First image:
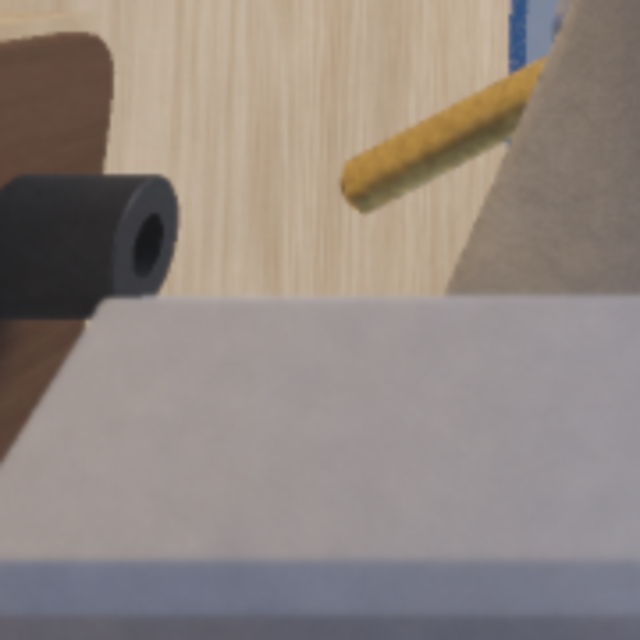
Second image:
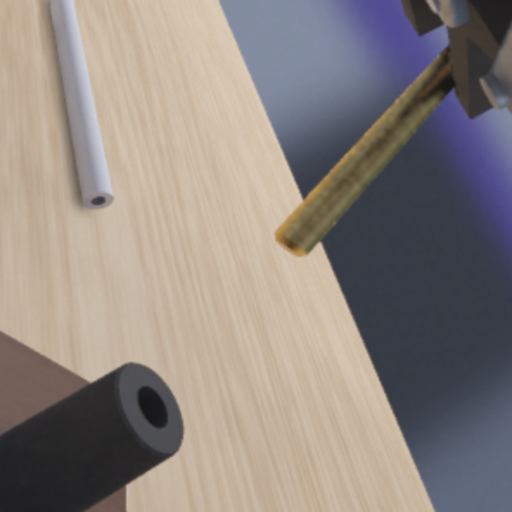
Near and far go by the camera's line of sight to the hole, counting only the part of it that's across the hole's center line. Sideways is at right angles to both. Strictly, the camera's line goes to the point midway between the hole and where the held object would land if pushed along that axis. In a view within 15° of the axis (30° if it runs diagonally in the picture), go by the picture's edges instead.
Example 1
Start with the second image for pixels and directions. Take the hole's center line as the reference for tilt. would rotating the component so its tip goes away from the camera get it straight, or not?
yes

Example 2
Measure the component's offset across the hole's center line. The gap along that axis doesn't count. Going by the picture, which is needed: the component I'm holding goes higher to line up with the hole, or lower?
lower

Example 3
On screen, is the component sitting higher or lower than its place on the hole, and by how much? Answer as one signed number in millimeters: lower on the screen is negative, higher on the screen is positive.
+10.9 mm

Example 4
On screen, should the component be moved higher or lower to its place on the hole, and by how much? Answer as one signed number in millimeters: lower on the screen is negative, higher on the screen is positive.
-10.9 mm

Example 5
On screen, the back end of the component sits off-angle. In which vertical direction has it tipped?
Up

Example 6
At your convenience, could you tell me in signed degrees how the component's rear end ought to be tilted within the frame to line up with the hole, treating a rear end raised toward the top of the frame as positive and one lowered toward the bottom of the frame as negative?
-22°

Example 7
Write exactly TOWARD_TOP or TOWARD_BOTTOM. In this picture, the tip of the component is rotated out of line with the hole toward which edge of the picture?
TOWARD_BOTTOM
